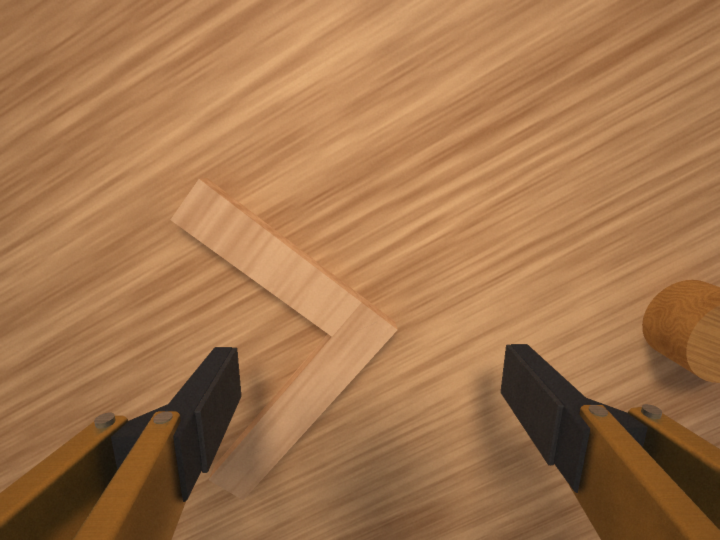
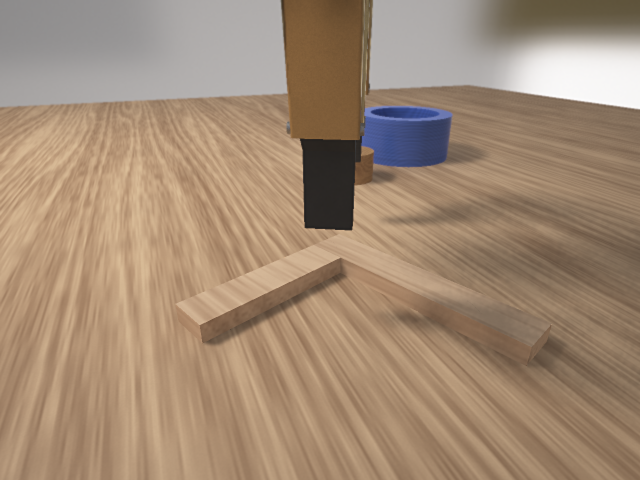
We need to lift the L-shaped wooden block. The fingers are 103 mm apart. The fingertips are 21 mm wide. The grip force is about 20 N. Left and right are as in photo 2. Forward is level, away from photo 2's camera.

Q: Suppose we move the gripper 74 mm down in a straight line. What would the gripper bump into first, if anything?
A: The table
